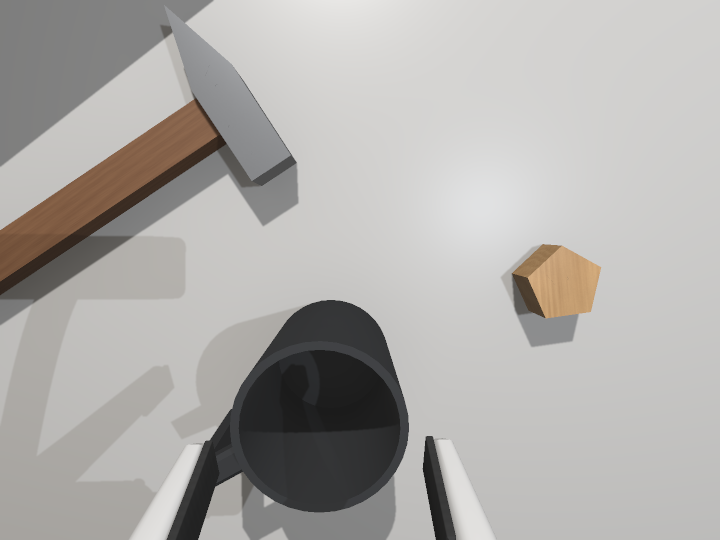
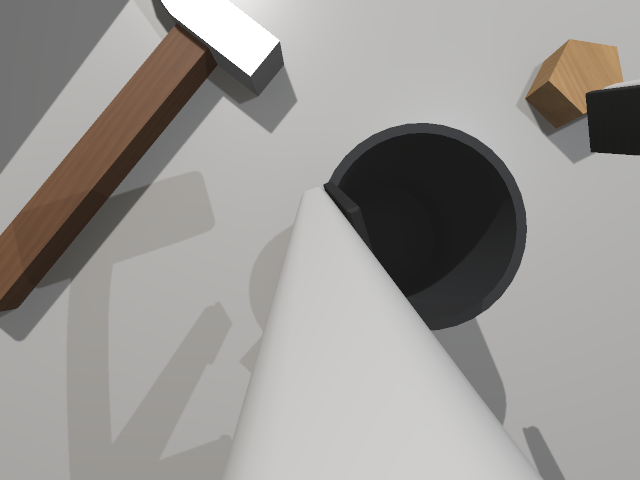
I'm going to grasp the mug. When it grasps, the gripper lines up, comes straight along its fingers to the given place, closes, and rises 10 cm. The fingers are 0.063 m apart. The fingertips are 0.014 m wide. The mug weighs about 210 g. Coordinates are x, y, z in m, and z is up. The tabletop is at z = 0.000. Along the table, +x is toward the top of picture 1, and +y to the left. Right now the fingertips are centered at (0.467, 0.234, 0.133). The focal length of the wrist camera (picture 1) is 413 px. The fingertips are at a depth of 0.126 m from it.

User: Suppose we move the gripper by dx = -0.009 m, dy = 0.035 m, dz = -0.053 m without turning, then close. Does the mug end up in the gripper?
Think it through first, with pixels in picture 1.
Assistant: Open fingertips: (174, 409) and (320, 407)
Their height above the table: 0.080 m
Way in: clear.
The fingers overlap it by 0.019 m from their tips.
Width at the pads: 0.004 m
Once gripped, the pads press on it about 10° from head-on.
Weight: about 210 g
Center of mass: (316, 385)
The pads can hold that.
Answer: Yes
